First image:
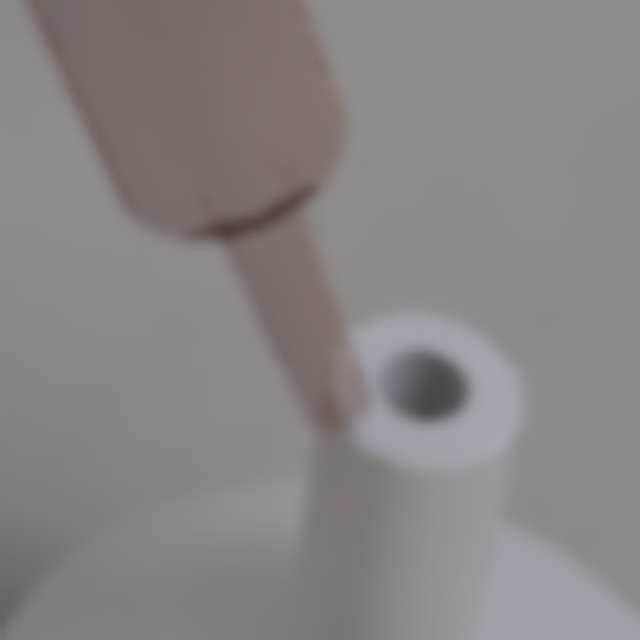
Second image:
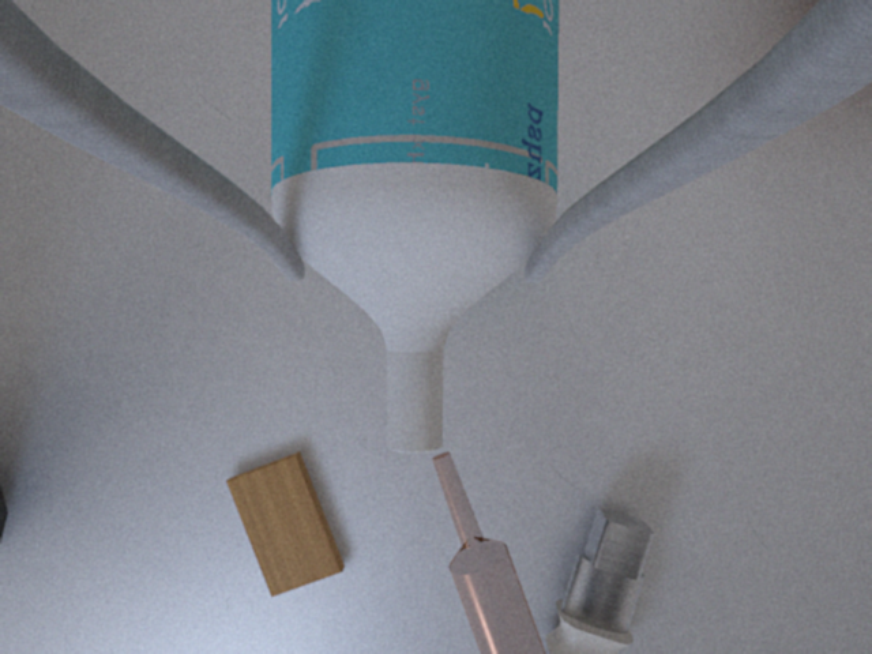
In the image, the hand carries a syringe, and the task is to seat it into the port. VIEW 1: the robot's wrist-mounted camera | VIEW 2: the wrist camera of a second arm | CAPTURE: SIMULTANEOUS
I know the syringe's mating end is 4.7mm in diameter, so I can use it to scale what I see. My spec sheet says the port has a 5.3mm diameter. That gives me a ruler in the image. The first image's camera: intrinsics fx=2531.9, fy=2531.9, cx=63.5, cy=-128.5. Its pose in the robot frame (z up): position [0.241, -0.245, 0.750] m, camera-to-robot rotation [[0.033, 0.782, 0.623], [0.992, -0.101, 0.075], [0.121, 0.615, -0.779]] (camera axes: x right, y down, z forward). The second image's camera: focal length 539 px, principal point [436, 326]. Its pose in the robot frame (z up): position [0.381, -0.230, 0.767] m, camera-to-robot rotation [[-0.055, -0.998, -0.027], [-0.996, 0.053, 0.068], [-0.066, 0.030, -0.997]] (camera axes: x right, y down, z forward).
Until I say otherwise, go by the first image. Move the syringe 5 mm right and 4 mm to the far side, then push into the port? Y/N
No. Swing the syringe's back end 20 degrees right and 6 degrees to the far side, pivoting on its tip. Then make that move, and push it straight in.
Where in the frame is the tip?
[338, 403]
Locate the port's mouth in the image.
[423, 385]
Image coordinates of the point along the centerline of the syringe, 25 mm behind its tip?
[209, 101]
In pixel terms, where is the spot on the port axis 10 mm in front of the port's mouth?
[444, 265]
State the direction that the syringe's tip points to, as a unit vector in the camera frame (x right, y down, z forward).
[0.32, 0.73, 0.61]
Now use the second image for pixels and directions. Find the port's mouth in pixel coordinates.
[414, 446]
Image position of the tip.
[441, 455]
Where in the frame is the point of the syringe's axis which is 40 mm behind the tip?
[509, 641]
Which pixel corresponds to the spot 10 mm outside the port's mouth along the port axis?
[414, 495]
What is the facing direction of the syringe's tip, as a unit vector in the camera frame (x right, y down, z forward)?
[-0.34, -0.94, -0.02]
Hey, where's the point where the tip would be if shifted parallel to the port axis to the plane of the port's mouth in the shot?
[441, 449]
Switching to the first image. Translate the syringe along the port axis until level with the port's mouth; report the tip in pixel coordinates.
[336, 418]
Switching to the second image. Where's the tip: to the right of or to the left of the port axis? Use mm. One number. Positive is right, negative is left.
5
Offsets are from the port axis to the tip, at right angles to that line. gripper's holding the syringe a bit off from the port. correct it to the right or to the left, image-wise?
to the left
